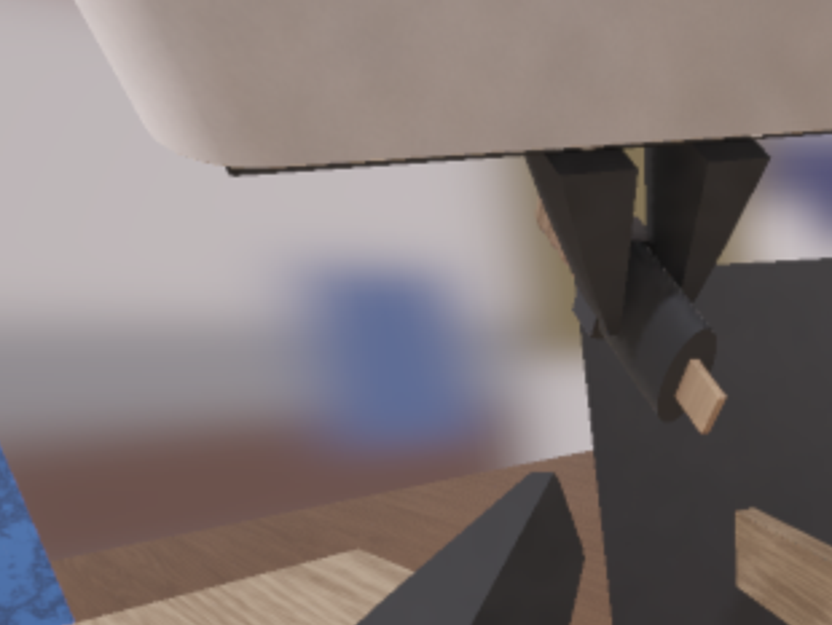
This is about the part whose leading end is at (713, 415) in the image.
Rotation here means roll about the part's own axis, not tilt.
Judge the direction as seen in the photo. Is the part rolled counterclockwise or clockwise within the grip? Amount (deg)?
Clockwise, 16 degrees

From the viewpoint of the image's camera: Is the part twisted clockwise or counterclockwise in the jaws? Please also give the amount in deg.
Clockwise, 16 degrees
